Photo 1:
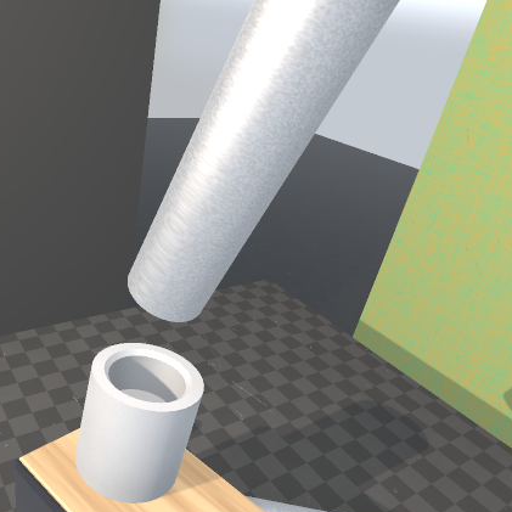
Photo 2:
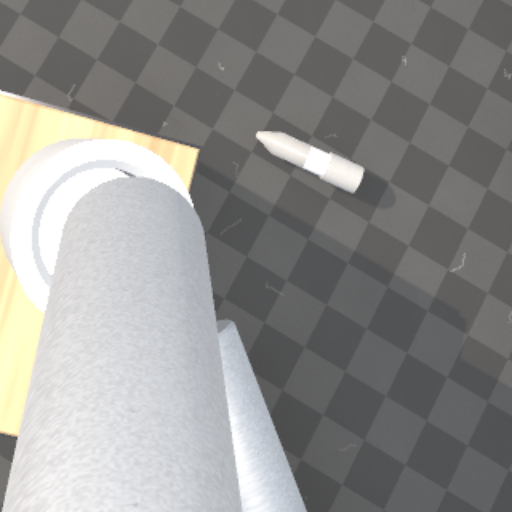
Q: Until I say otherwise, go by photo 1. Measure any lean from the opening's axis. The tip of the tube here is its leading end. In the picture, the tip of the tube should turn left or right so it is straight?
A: right

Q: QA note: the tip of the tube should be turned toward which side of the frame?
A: Right

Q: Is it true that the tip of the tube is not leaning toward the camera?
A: Yes

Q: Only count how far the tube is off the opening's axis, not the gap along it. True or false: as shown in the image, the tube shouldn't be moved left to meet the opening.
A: True

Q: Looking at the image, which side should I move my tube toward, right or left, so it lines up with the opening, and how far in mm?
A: Right, 1 mm
